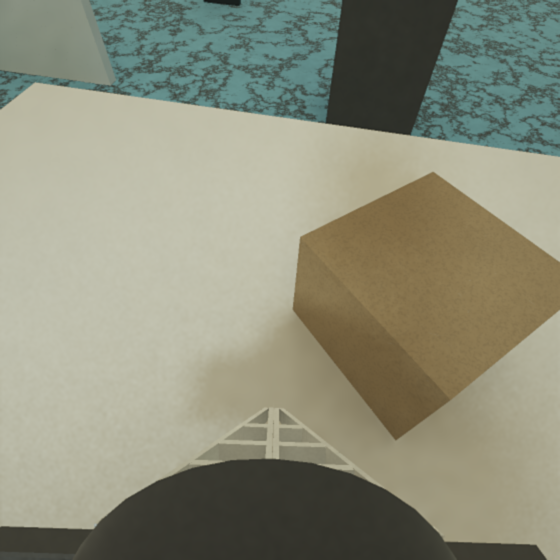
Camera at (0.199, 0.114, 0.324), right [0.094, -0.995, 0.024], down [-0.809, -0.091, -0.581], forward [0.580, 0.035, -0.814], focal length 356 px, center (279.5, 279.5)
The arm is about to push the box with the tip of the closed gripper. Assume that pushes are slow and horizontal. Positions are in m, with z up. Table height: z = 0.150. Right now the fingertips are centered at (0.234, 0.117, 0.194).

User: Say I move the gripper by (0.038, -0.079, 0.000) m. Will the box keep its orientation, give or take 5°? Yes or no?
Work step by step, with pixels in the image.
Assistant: The push goes from (273, 413) to (476, 337).
In the image, it goes mostly right.
The center of mass is at (415, 299). Projected to the push's height, it's at (425, 283).
The push's line passes below the center of mass.
Pushing right, below the center of mass, turns it counterclockwise.
Answer: No

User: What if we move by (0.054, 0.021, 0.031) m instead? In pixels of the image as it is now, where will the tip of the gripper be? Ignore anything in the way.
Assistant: (233, 236)

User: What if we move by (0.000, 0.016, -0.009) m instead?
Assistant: (230, 416)

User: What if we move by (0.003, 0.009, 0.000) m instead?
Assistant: (251, 401)

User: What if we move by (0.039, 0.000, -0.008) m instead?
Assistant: (283, 326)

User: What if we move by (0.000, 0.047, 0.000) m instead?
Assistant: (144, 400)

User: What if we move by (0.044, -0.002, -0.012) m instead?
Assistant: (289, 322)
